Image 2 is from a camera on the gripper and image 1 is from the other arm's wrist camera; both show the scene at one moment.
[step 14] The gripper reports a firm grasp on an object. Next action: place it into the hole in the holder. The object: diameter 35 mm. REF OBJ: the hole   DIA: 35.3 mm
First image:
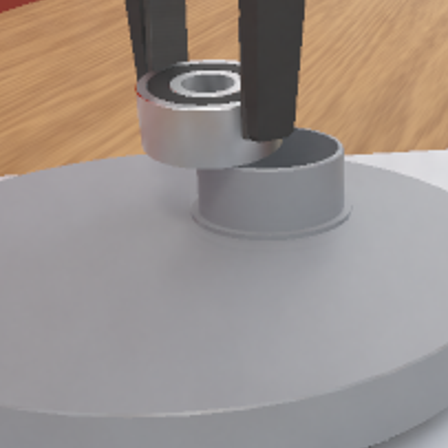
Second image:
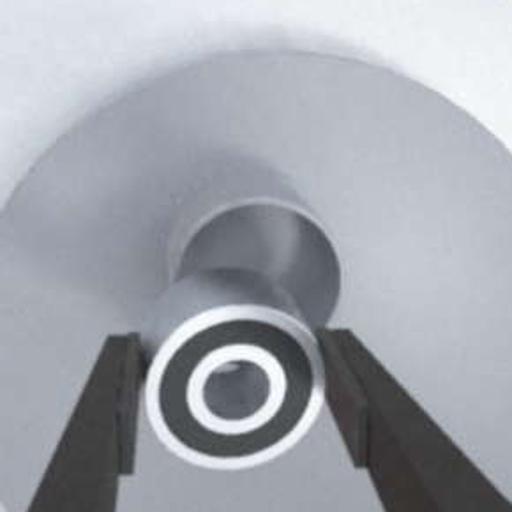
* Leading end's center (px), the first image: (213, 140)
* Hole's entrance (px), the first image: (270, 146)
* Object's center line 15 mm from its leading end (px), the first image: (208, 84)
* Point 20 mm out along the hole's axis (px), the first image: (268, 70)
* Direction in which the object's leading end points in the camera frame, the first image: [-0.05, 0.87, 0.49]
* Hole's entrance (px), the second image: (258, 284)
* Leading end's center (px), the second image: (222, 344)
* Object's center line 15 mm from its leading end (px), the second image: (236, 388)
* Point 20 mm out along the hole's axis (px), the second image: (276, 328)
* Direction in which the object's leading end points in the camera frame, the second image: [-0.12, -0.22, 0.97]
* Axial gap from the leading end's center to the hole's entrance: 2 mm
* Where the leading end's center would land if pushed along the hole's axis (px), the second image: (220, 338)
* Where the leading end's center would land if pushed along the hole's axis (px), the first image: (213, 148)
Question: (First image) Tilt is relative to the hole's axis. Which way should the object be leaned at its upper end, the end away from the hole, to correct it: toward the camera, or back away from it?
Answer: Back away from it
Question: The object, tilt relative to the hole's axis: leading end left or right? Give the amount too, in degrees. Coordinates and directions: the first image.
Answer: Right, 1°
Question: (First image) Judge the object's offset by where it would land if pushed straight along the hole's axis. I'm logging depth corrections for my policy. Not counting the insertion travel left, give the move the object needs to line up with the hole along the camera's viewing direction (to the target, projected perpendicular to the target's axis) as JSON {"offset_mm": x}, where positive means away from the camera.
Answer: {"offset_mm": 1}
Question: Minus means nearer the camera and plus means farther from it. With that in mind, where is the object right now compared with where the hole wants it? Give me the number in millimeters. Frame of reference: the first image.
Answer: -1 mm
